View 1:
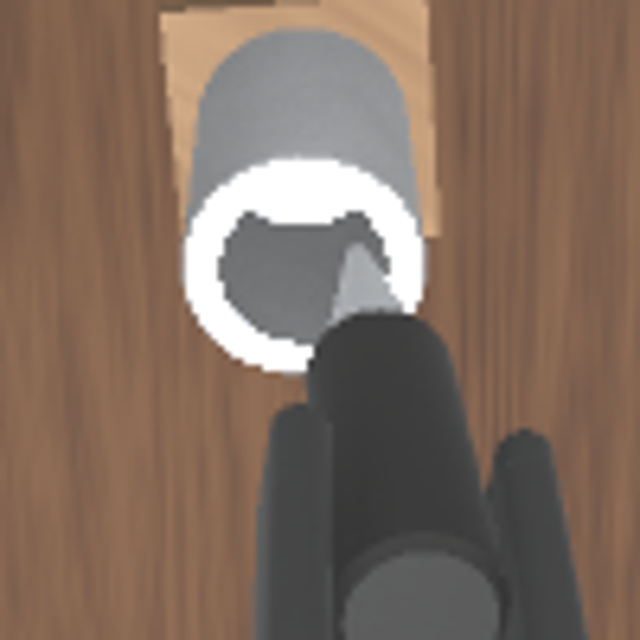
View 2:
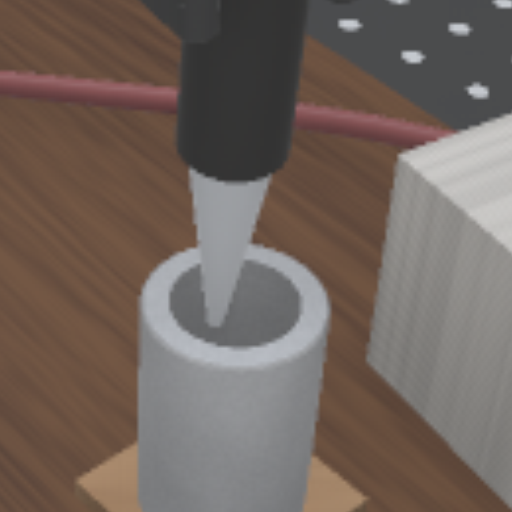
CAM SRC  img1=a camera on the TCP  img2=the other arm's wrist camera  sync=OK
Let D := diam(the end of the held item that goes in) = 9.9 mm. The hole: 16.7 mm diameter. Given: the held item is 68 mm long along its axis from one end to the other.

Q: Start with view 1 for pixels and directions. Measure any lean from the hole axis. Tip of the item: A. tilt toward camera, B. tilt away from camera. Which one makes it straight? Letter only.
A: A
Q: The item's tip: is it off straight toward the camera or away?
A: Away, by 5°.
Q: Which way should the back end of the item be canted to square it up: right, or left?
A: It should be canted left.
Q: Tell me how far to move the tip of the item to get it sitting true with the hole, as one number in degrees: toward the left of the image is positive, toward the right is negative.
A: -2°
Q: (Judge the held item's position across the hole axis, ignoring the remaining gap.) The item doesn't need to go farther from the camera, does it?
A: Yes, it does.
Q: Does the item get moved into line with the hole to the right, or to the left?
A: left
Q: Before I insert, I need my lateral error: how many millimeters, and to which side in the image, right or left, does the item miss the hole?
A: 5.2 mm, right
